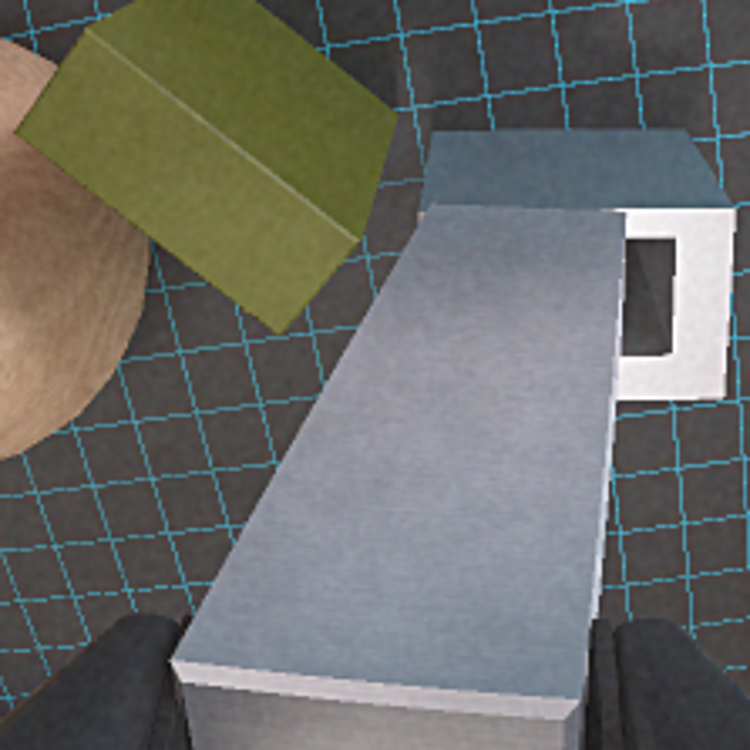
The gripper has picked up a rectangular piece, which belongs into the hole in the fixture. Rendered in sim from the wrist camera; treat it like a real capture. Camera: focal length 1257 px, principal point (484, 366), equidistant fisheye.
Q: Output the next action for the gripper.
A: Tilt the rectangular piece's back end 7° right, pivoting on its tip. Move the rectangular piece 9 mm right and 12 mm farther from the camera. Then guide it straight in.

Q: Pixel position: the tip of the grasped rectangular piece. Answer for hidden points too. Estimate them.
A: (528, 270)

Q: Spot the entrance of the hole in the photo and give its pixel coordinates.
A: (584, 298)

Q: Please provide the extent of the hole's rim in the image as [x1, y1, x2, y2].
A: [492, 237, 676, 358]

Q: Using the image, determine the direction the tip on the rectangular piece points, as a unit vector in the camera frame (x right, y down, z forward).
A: [0.13, -0.41, 0.90]

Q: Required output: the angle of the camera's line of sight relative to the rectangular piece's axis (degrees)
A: 21

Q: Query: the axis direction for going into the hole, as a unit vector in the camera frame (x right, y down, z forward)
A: [0.00, -0.41, 0.91]

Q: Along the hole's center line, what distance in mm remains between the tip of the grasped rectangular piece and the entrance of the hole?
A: 13 mm

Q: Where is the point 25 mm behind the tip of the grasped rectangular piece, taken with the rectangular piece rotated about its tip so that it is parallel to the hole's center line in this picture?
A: (532, 325)

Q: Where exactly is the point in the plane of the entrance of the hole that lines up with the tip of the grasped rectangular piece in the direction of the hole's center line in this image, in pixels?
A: (525, 246)
